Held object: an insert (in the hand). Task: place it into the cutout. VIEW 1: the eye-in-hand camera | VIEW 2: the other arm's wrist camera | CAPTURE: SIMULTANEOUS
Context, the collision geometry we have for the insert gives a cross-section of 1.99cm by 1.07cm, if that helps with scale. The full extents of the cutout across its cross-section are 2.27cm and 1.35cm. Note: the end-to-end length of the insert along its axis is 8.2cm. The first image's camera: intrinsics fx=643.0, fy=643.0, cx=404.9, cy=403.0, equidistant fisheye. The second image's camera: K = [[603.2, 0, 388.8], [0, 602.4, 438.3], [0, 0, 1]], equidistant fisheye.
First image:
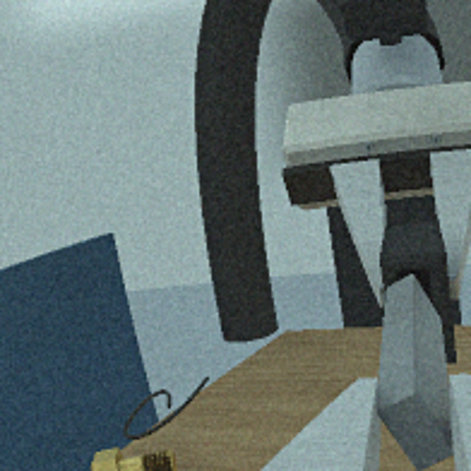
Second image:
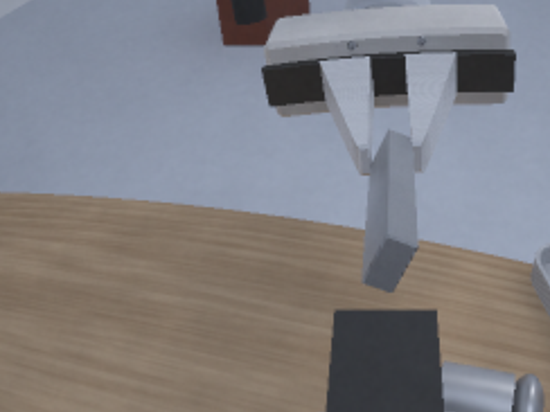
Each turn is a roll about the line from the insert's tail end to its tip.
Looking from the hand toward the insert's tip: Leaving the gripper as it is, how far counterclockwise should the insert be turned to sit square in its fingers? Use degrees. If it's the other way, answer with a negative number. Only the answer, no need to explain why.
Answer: -27.6
